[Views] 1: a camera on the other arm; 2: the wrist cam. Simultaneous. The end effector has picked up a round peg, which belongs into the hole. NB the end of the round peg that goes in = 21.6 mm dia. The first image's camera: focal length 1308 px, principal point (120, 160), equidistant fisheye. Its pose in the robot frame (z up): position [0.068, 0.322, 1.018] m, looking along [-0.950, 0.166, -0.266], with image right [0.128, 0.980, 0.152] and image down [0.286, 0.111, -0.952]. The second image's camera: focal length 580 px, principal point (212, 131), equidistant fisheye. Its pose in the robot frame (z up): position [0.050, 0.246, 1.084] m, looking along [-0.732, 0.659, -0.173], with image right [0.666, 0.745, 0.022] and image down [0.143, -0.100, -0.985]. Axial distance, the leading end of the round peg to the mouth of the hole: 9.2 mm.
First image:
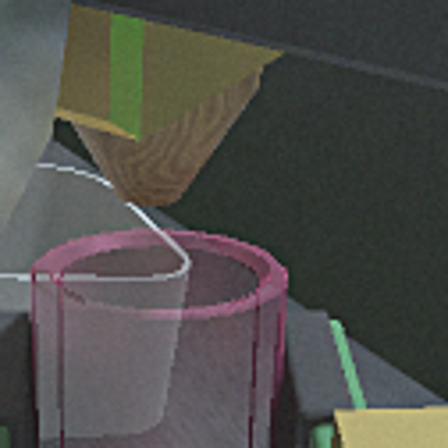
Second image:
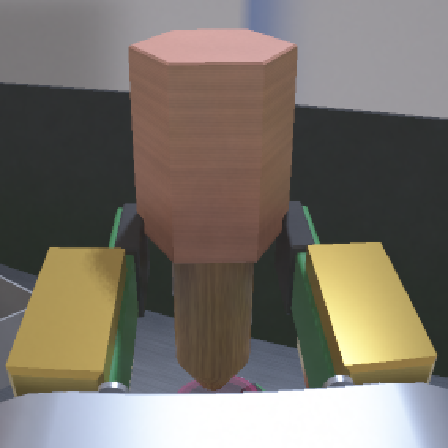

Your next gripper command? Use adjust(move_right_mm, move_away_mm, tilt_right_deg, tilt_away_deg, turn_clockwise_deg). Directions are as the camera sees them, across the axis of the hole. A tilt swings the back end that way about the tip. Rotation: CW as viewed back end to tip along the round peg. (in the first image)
adjust(1.3, 2.0, -1, 9, 0)
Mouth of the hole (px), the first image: (159, 268)
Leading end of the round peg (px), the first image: (148, 191)
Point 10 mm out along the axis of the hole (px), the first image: (160, 179)
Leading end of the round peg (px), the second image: (212, 382)
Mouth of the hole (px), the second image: (215, 399)
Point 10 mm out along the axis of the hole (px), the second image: (212, 376)
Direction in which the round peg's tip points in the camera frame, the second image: [0.00, 0.93, 0.37]
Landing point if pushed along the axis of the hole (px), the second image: (215, 404)
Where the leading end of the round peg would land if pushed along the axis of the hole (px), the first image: (147, 274)
